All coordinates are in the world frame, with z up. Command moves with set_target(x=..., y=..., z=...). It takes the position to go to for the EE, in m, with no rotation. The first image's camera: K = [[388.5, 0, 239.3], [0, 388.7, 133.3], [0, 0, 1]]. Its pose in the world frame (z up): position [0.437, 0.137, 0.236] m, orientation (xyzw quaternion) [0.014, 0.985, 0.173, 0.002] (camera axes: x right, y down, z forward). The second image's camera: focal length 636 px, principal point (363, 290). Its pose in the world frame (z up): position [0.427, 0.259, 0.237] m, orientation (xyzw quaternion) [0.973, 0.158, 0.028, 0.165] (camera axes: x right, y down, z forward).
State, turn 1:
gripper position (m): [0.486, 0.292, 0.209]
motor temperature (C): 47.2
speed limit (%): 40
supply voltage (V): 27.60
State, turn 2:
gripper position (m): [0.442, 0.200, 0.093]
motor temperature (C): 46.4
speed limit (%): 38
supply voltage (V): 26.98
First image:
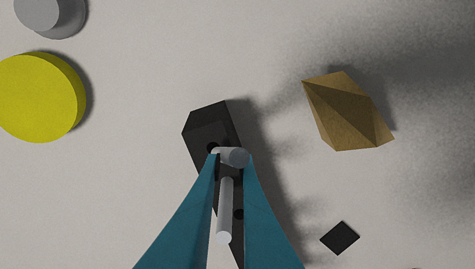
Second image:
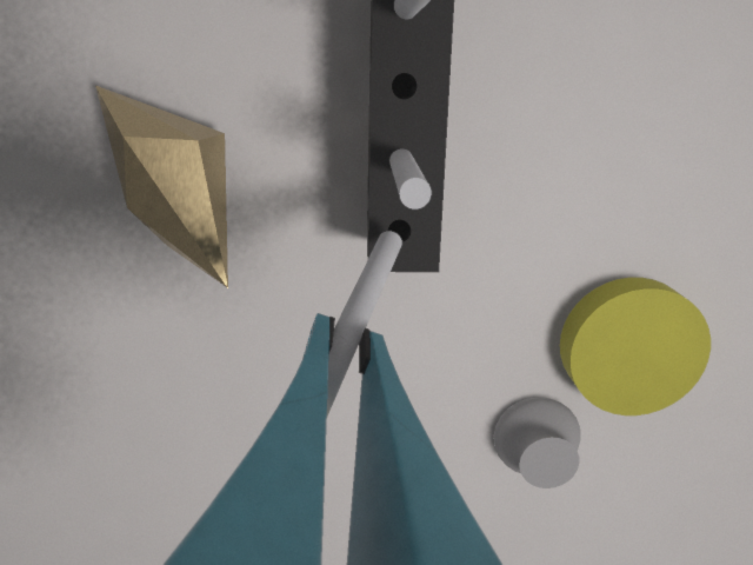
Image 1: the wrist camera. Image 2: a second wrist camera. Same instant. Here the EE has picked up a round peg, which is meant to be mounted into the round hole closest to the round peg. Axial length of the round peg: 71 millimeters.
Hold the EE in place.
set_target(x=0.442, y=0.200, z=0.093)
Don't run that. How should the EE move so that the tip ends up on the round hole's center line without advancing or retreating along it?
set_target(x=0.445, y=0.201, z=0.093)
